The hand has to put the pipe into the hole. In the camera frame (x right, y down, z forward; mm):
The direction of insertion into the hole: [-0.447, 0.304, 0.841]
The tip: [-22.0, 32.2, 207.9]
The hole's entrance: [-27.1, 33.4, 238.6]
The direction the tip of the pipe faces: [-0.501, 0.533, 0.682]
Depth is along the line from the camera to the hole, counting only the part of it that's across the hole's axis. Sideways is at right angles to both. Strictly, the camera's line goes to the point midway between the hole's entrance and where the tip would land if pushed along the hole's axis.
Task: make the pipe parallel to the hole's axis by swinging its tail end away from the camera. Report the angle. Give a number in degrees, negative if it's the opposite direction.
-12
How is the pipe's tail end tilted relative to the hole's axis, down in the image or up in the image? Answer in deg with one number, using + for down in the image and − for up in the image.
-11
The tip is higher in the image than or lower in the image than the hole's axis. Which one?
Lower
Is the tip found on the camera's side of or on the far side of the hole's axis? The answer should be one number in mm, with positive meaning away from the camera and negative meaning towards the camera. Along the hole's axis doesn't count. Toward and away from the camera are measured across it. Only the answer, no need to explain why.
-12.1
